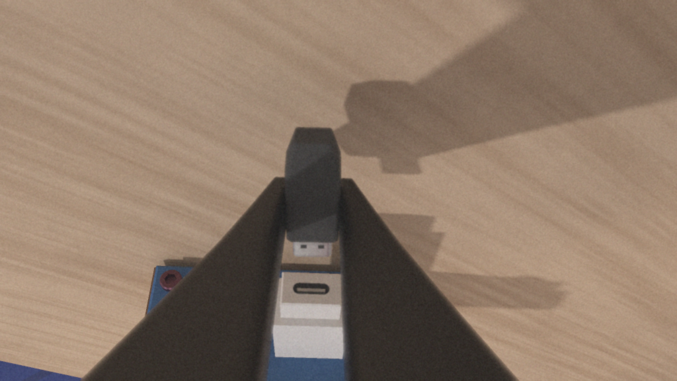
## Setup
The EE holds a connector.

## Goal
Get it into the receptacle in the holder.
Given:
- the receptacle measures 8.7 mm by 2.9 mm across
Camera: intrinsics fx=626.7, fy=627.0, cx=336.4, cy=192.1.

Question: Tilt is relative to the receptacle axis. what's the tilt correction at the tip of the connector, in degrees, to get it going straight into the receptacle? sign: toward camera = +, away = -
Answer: -16°
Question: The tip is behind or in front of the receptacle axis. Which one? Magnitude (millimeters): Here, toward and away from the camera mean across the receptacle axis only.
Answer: 0.0 mm
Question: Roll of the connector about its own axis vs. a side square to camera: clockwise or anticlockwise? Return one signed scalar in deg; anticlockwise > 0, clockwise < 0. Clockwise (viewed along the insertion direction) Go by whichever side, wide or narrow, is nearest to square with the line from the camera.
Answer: -1
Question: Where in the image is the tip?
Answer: (312, 253)
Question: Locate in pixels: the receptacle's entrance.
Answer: (311, 288)
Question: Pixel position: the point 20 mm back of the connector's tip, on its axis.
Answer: (313, 180)
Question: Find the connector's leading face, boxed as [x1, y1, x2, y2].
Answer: [293, 249, 331, 257]
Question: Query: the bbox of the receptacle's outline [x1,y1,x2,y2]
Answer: [293, 282, 329, 294]
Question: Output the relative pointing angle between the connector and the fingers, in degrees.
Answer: 74 deg
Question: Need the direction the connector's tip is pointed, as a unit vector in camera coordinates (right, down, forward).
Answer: [-0.03, 0.76, 0.64]
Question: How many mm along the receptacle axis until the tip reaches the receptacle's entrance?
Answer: 17.7 mm
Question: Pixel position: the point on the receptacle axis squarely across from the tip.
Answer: (312, 253)
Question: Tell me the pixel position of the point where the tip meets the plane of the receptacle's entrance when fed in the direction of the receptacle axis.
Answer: (311, 288)
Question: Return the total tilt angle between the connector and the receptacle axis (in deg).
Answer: 16 deg
